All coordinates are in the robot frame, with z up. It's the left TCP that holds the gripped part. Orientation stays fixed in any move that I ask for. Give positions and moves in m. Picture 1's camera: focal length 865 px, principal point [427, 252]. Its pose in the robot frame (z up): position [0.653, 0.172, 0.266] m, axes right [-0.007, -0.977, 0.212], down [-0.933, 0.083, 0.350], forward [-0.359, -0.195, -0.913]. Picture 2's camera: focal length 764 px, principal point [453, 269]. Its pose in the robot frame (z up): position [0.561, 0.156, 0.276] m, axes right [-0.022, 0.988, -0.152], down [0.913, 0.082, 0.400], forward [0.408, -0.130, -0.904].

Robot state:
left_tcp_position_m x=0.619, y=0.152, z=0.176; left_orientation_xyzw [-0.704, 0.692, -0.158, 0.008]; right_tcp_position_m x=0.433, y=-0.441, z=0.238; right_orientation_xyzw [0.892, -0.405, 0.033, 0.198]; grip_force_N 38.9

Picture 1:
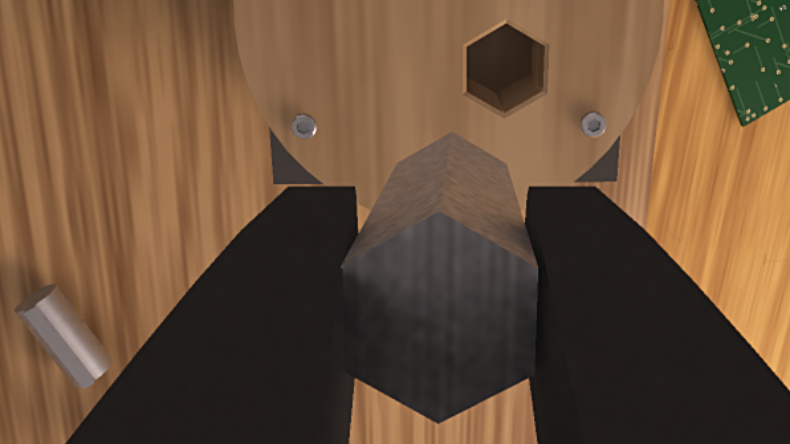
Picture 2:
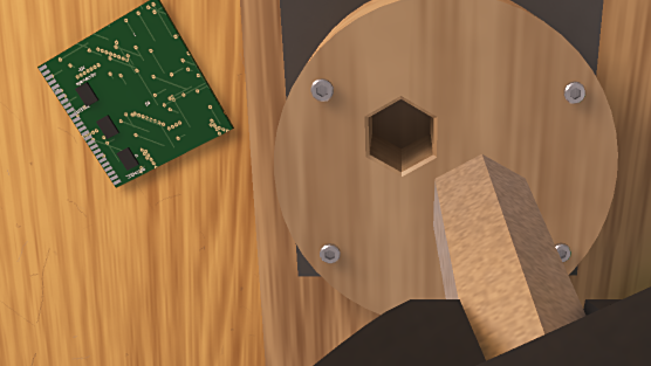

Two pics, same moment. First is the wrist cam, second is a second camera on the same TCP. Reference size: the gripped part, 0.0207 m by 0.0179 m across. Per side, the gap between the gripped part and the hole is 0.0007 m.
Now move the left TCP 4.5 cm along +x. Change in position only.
x=0.045, y=0.000, z=0.000
